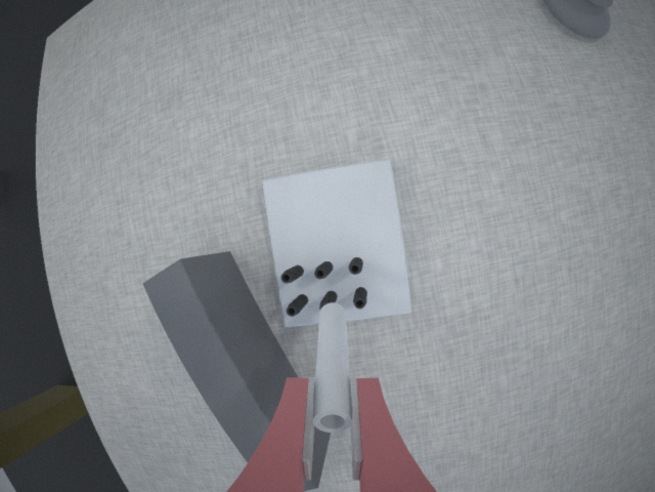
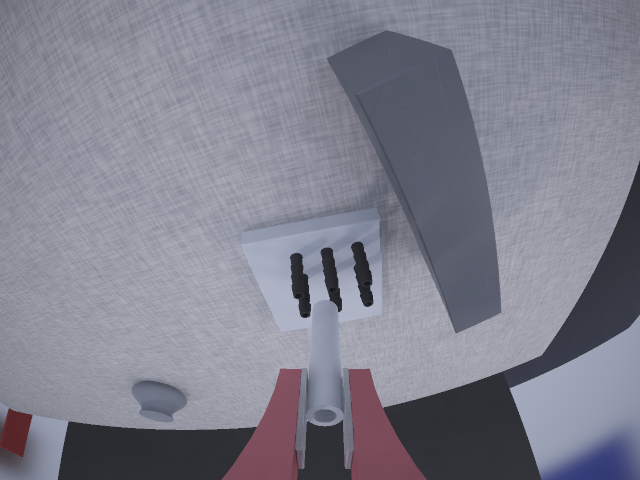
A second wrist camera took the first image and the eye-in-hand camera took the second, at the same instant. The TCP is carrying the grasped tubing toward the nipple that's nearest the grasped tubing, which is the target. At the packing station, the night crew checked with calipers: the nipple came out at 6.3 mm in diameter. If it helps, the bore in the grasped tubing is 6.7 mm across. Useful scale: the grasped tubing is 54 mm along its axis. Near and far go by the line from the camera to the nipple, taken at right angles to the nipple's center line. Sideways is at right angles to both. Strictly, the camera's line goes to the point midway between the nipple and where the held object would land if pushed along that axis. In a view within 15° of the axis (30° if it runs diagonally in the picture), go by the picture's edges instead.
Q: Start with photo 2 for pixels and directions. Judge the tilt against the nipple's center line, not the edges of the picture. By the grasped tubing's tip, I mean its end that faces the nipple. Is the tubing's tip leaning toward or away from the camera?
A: It's leaning away from the camera.
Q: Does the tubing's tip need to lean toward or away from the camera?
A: It needs to lean toward the camera.
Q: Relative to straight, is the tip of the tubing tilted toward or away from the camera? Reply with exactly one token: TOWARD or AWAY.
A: AWAY
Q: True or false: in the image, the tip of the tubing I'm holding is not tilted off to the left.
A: True
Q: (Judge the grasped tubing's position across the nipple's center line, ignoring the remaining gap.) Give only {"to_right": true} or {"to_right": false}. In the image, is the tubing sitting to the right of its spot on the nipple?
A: {"to_right": false}
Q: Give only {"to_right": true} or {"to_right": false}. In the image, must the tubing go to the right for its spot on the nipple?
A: {"to_right": true}
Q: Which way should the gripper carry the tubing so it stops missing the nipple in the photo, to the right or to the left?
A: It should carry it to the right.
